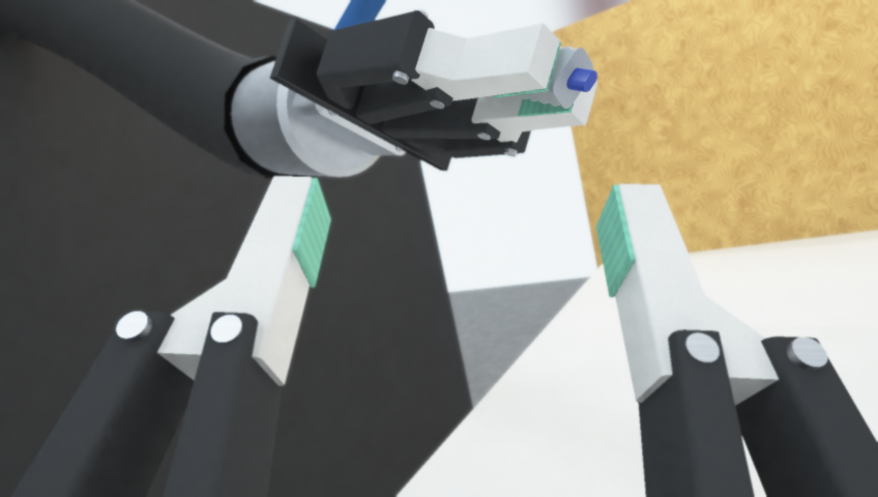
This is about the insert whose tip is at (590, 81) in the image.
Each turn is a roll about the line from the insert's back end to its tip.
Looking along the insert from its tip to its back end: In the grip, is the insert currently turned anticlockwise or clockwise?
Clockwise
